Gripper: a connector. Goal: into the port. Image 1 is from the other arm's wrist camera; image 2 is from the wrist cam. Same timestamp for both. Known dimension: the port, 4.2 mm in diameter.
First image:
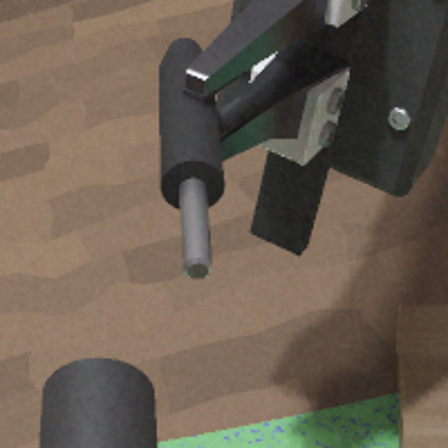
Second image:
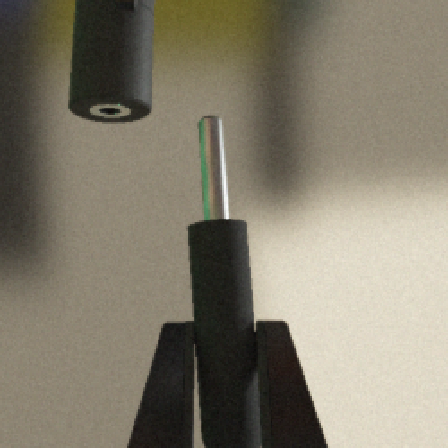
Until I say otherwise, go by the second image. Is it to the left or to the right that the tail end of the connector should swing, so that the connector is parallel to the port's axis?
Left
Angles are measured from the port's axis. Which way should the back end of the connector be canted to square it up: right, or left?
It should be canted left.
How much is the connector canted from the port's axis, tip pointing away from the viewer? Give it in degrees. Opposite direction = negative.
+2
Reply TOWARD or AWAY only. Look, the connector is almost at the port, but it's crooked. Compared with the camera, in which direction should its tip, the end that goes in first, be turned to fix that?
TOWARD
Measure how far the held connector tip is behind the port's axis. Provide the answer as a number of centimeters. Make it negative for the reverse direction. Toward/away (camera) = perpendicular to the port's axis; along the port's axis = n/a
-1.32
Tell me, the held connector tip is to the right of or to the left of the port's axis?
Right
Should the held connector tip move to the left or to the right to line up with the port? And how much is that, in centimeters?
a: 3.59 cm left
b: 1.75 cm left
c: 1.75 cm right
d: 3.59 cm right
b
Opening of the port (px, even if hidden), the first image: x=98, y=394
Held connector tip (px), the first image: x=197, y=271
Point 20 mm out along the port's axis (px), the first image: x=99, y=298
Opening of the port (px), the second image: x=109, y=110
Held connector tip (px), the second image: x=209, y=118
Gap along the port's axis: 0.55 cm
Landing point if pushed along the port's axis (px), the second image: x=209, y=87
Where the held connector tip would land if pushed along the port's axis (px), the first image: x=201, y=299
